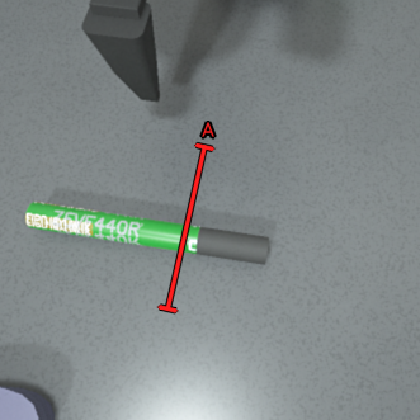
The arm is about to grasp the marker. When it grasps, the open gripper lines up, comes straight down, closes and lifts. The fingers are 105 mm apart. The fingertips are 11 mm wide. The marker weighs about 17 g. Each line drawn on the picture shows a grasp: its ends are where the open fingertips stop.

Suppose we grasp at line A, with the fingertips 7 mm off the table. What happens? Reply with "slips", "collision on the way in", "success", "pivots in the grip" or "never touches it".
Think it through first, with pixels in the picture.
Open fingertips: (167, 308) and (204, 147)
Way in: clear.
The fingers overlap it by 9 mm from their tips.
Width at the pads: 16 mm
Once gripped, the pads press on it about 5° from head-on.
Weight: about 17 g
Center of mass: (149, 232), 20 mm horizontally from the middle of where it's gripped
The pads can hold that.
Answer: success
